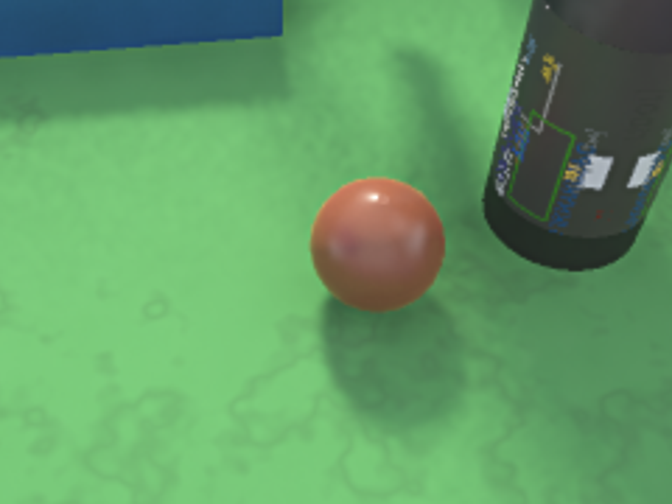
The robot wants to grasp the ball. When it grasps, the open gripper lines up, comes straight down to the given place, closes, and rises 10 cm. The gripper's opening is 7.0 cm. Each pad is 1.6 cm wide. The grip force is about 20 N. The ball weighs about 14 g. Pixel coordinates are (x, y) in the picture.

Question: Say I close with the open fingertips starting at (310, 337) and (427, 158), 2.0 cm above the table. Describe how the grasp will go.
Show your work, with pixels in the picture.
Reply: Way in: clear.
The fingers overlap it by 1.5 cm from their tips.
Width at the pads: 3.4 cm
Once gripped, the pads press on it about 10° from head-on.
Weight: about 14 g
Center of mass: (377, 244), 0.0 cm horizontally from the middle of where it's gripped
The pads can hold that.
Answer: It's held firmly, and lifts cleanly.
